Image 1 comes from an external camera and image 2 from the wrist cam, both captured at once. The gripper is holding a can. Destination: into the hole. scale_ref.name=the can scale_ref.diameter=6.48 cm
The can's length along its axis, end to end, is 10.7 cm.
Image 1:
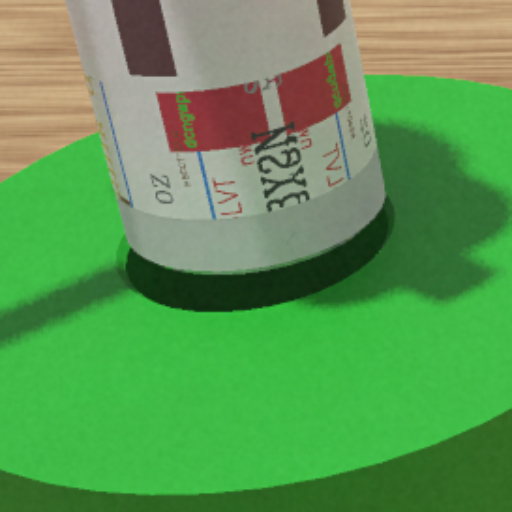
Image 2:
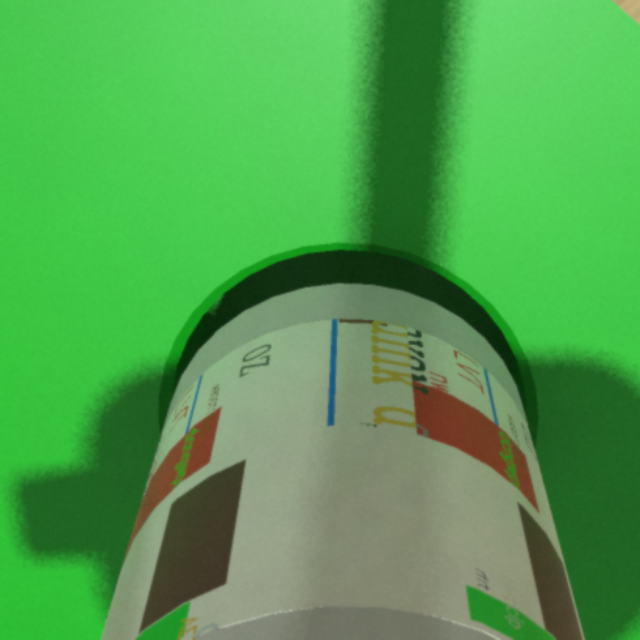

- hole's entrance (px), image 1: (256, 235)
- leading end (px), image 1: (258, 216)
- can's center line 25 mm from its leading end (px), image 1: (238, 126)
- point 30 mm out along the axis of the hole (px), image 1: (230, 131)
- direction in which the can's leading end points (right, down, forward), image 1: [0.06, 0.84, 0.54]
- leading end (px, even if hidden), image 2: (347, 442)
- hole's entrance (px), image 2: (348, 422)
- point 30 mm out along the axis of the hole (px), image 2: (336, 509)
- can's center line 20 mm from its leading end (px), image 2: (347, 506)
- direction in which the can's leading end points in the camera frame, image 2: [-0.05, -0.37, 0.93]
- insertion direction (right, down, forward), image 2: [0.00, -0.33, 0.94]
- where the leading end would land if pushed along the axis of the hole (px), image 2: (349, 430)
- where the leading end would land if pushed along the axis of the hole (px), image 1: (261, 232)

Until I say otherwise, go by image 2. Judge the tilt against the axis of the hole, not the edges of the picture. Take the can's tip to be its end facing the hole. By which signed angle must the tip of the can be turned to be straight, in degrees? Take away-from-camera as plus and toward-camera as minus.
+2°

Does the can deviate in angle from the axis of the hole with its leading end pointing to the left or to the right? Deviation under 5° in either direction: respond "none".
none

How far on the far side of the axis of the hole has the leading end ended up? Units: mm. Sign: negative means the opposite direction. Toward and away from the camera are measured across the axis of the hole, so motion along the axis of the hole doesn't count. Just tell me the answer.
2

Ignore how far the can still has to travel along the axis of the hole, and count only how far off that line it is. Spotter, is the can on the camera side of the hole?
No
